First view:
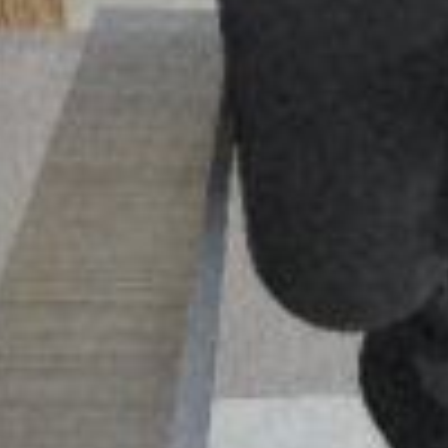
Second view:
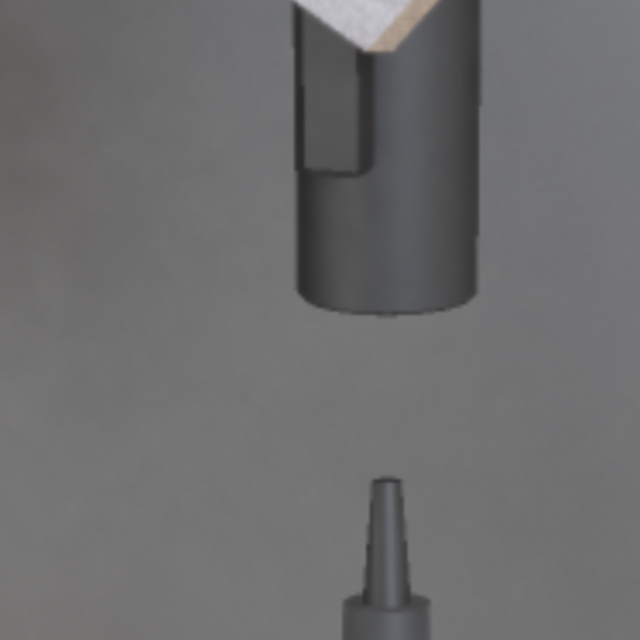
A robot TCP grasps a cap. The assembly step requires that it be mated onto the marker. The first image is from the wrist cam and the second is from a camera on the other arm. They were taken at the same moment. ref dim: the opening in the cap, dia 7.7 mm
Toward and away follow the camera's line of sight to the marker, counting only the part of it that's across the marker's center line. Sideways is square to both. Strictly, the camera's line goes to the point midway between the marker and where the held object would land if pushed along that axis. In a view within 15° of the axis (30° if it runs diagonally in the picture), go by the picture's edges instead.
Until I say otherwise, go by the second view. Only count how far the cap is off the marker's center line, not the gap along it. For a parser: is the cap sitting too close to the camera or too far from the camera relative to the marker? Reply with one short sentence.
It is too far from the camera.
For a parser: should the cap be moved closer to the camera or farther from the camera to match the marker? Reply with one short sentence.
It should be moved closer to the camera.
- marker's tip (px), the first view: (428, 282)
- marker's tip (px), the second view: (386, 480)
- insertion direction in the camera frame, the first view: [0.13, 0.46, 0.88]
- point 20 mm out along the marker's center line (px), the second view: (386, 159)
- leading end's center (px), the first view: (351, 229)
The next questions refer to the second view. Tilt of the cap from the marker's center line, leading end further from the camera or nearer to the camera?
further
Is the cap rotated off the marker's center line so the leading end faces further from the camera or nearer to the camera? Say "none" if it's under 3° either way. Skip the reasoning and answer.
further
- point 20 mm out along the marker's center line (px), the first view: (382, 182)
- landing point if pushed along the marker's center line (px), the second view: (387, 472)
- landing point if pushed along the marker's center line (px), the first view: (379, 283)
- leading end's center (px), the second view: (387, 294)
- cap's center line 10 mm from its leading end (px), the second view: (387, 137)
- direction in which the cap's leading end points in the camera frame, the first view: [-0.02, 0.46, 0.89]
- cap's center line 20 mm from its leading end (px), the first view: (350, 114)
